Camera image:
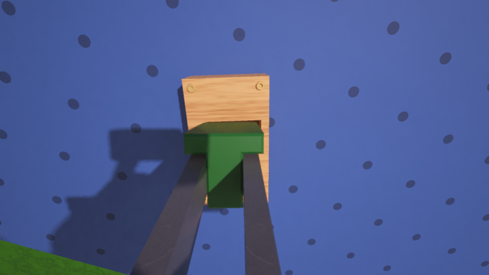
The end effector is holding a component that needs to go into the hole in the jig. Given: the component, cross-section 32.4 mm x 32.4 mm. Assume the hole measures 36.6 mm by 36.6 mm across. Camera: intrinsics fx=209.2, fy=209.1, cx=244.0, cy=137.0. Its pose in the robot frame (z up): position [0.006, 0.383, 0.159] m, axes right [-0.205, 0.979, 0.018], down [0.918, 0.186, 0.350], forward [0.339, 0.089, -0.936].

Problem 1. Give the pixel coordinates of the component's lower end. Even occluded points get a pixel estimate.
[230, 147]
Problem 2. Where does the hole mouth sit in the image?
[234, 146]
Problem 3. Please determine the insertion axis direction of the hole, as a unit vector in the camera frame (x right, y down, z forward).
[-0.02, -0.35, 0.94]
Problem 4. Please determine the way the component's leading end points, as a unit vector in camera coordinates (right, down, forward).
[-0.01, -0.17, 0.99]
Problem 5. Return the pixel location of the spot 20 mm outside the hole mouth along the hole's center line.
[233, 159]
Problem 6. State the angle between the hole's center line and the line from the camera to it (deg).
23
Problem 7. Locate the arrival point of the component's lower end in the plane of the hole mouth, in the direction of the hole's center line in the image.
[231, 141]
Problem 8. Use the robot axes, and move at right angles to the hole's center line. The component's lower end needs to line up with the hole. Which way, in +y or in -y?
+y
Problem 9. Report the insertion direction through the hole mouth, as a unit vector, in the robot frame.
[0.00, 0.00, -1.00]
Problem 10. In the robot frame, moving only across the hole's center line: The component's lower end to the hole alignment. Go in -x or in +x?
+x
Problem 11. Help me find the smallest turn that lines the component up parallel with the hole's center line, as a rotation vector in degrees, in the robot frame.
[-2, 10, 0]
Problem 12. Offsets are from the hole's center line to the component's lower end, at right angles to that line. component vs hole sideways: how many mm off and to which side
3 mm, left
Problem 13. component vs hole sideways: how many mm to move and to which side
3 mm, right
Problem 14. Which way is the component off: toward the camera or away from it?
Toward the camera, 4 mm.
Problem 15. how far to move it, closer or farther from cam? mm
farther, 4 mm
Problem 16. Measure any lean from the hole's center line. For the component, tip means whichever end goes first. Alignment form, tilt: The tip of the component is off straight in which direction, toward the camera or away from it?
The tip is off straight by 11° away from the camera.
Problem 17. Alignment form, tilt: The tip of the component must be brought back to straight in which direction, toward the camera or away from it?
The tip must be brought back 11° toward the camera.
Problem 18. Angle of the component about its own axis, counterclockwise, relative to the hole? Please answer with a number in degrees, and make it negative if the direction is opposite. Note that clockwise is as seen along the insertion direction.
-2
